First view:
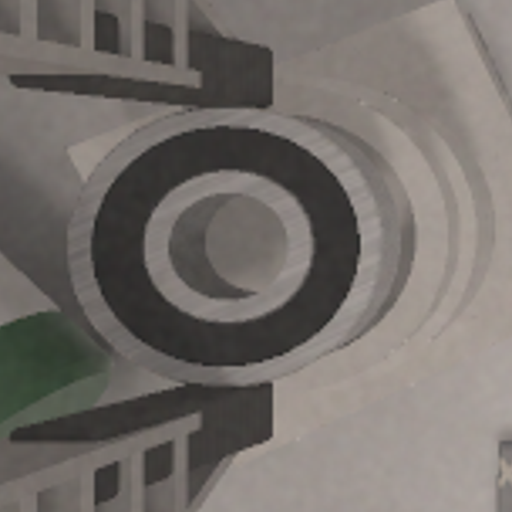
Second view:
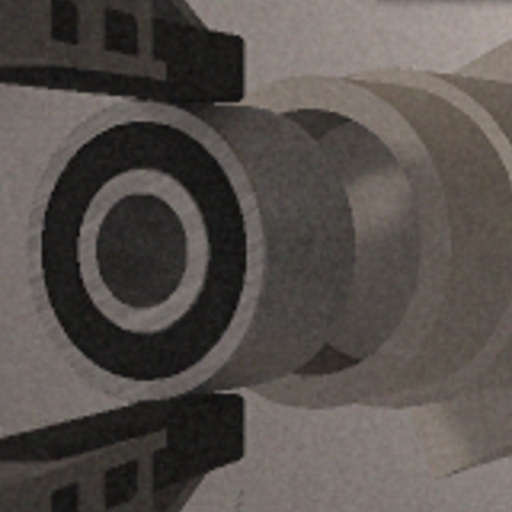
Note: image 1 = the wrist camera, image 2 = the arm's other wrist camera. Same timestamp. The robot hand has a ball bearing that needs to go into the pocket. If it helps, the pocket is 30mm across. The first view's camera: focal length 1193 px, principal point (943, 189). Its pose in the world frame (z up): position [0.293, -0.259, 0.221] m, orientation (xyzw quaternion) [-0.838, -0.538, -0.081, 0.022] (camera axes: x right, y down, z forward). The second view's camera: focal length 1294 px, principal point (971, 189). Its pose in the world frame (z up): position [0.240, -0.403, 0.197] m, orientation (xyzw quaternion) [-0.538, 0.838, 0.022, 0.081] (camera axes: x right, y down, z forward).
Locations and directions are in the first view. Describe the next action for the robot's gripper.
It's lined up and straight, so slide it straight in.
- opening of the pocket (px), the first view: (283, 238)
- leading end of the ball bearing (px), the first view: (260, 241)
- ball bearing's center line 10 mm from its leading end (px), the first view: (233, 245)
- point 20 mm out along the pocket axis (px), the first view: (232, 246)
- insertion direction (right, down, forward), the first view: [-0.27, 0.00, 0.96]
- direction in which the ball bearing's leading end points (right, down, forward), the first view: [-0.27, 0.00, 0.96]
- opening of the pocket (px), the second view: (307, 242)
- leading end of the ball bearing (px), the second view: (238, 245)
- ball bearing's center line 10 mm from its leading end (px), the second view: (155, 250)
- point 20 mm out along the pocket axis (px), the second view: (151, 250)
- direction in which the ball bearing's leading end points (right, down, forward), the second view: [0.27, 0.00, 0.96]
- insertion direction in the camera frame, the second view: [0.27, 0.00, 0.96]
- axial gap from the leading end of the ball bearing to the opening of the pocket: 10 mm
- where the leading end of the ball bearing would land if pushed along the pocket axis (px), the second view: (307, 242)
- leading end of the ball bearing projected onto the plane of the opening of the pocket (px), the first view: (283, 238)
